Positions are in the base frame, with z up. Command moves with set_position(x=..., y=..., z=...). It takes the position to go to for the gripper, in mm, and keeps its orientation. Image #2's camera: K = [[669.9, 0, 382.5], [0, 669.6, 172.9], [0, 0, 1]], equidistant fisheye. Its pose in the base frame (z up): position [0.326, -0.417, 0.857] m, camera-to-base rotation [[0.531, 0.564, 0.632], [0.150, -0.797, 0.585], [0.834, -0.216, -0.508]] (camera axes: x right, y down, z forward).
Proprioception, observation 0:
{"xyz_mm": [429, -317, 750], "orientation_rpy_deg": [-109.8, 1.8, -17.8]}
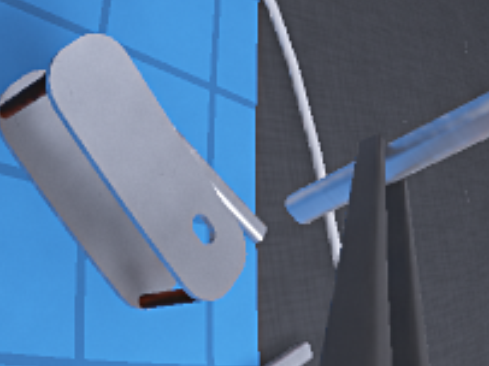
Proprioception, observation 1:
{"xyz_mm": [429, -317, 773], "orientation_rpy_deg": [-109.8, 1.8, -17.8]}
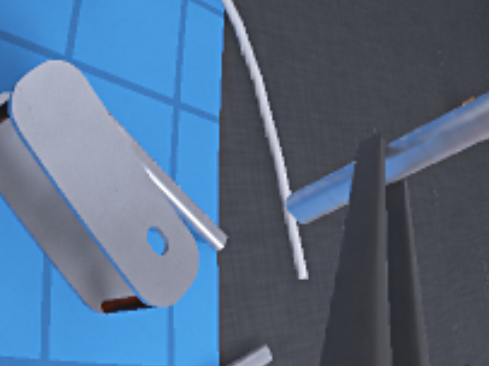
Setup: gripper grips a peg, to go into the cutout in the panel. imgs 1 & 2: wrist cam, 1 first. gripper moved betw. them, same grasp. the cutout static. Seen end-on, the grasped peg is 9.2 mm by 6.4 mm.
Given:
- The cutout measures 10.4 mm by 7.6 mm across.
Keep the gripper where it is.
set_position(x=429, y=-317, z=773)
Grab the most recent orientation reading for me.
[-109.8, 1.8, -17.8]
